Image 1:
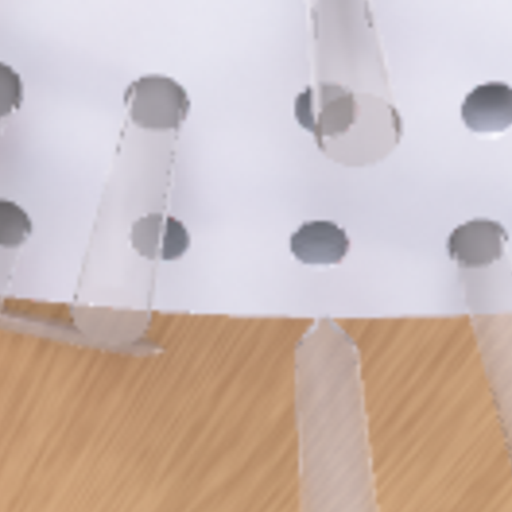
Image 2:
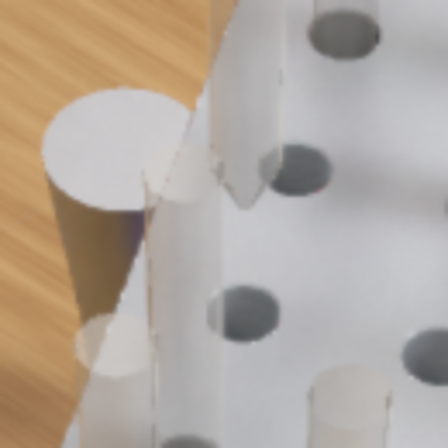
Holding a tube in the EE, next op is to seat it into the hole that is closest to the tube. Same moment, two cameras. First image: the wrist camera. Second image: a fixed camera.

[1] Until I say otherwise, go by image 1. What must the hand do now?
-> It's lined up and straight, so guide it straight in.
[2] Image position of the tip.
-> (323, 320)
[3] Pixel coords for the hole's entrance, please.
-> (319, 245)
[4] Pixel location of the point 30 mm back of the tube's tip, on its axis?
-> (335, 462)
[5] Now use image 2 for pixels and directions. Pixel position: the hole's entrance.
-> (243, 312)
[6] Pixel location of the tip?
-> (245, 203)
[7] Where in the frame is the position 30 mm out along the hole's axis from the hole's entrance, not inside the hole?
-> (244, 150)
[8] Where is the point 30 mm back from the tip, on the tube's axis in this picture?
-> (246, 28)
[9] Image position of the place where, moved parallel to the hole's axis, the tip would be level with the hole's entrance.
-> (244, 311)
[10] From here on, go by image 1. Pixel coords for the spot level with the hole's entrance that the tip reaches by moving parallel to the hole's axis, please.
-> (318, 245)
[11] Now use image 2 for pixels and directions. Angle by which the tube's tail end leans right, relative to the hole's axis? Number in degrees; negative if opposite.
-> 0
